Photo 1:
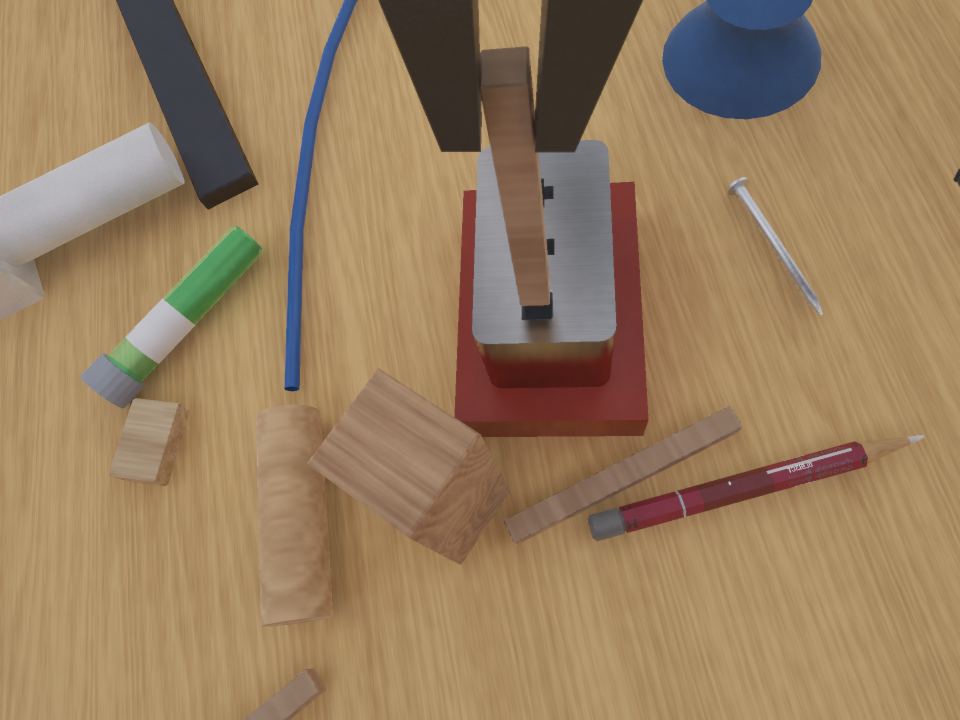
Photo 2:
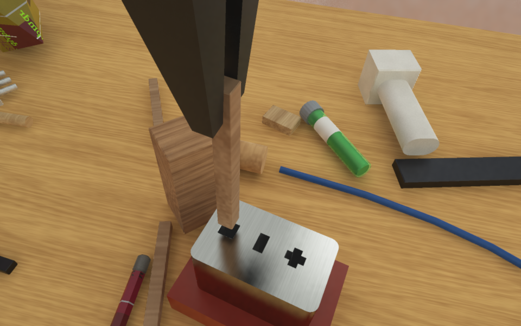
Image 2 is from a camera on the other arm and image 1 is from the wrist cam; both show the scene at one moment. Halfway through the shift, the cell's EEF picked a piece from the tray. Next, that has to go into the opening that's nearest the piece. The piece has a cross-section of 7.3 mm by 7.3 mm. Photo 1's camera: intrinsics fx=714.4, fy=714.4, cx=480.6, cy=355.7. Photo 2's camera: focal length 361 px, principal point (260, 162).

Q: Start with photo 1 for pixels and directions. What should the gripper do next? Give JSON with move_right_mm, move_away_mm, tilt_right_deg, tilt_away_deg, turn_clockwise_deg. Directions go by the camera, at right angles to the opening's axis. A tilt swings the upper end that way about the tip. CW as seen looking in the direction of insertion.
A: {"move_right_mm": 0.0, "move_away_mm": 0.0, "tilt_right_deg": 0, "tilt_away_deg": 0, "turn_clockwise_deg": 0}

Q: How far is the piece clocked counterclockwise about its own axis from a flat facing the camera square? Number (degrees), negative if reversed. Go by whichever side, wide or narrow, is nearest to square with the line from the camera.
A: -7
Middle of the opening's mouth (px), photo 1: (536, 304)
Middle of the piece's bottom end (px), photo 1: (535, 292)
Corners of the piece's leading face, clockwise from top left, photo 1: (520, 279), (549, 278), (550, 305), (520, 306)
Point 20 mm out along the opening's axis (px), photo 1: (531, 267)
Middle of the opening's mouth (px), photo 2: (228, 228)
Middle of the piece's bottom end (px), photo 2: (228, 220)
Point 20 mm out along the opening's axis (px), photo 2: (228, 204)
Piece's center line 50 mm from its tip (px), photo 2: (226, 144)
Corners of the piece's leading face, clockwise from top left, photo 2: (225, 211), (239, 217), (232, 230), (217, 223)
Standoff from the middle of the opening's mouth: 7.2 mm
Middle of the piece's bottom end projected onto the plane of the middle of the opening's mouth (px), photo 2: (228, 228)
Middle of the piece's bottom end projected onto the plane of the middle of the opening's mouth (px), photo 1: (536, 304)

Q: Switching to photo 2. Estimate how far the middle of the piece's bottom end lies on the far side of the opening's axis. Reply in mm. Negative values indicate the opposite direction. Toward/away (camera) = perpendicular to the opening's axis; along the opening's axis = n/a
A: 0.0

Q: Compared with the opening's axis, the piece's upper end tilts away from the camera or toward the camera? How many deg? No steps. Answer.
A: 0 degrees
